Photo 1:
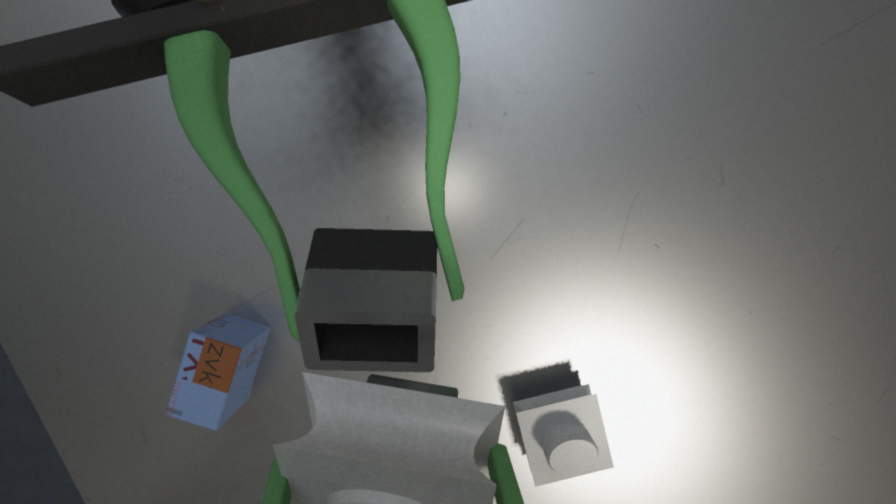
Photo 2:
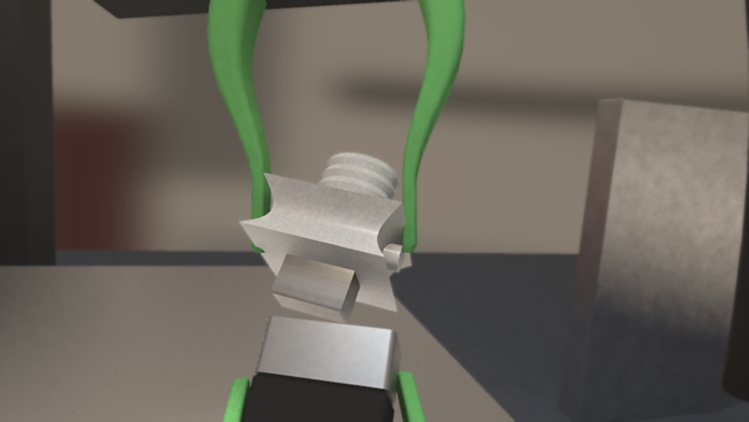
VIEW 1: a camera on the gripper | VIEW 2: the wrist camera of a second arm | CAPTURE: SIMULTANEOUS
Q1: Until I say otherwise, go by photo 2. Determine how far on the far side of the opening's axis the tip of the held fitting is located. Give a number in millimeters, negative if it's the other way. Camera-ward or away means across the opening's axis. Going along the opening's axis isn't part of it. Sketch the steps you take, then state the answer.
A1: Photo 2: tip at (309, 308), opening at (337, 336)
Photo 1: tip at (413, 393), opening at (367, 343)
Let g be the gap along the axis, d the offset away from photo 2's camera, and s the offset to the right in photo 2
s ≈ -7.5 mm
In photo 2 it looks 4.9 mm out along the axis: 0.96 g - 0.26 d - 0.01 s = 4.9
In photo 1 it looks 8.7 mm out along the axis: 0.79 g + 0.57 d + 0.23 s = 8.7
Solving: g = 7.3 mm, d = 8.2 mm
=> 8.2
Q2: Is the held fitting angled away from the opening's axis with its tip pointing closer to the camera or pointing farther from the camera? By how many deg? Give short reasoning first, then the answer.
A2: Tip at (309, 308)
30 mm back along its center line: (351, 201)
If it were straight, that would be at (333, 198)
The difference has a component of 2.1 px closer to the camera
At about 1.92 px/mm, that's 2.1 / 1.92 = 1.1 mm
Its rear end leans asin(1.1 / 30) = 2° that way, so its tip points farther from the camera
=> 2 degrees farther
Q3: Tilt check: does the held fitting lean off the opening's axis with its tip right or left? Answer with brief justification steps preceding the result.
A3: Tip at (309, 308)
30 mm back along its center line: (351, 201)
If it were straight, that would be at (333, 198)
The difference has a component of 18.0 px right
At about 3.89 px/mm, that's 18.0 / 3.89 = 4.6 mm
Its rear end leans asin(4.6 / 30) = 9° that way, so its tip points left
=> left
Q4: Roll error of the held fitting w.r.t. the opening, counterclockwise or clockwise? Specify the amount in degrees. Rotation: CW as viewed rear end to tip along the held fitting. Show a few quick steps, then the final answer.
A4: Across its tip, its midline runs from (277, 300) to (341, 318)
Matched to the opening, that would run from (277, 299) to (341, 318)
So it's rolled about 1° clockwise
=> 1 degree clockwise
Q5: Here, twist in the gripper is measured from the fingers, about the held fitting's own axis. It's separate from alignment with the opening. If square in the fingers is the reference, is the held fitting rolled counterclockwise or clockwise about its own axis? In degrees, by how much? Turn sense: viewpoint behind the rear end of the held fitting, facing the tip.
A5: 0 degrees
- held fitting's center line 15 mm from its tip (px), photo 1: (396, 465)
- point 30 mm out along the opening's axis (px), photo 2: (361, 213)
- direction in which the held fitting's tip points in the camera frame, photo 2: [-0.31, 0.84, -0.46]
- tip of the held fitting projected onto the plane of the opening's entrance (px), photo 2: (302, 339)
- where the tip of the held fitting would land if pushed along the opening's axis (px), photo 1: (415, 363)
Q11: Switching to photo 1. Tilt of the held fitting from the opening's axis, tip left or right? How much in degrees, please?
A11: 9 degrees right
